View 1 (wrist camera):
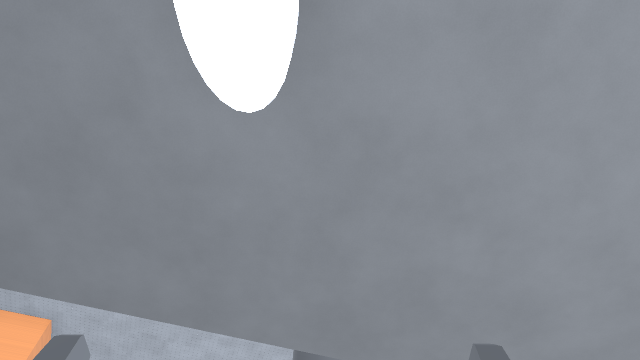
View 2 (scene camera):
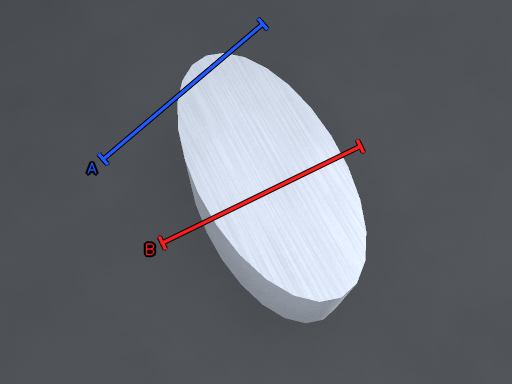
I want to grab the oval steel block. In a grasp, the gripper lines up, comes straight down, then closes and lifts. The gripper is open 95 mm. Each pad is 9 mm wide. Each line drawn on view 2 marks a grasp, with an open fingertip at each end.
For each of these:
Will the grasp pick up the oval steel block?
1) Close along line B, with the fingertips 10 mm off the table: Yes
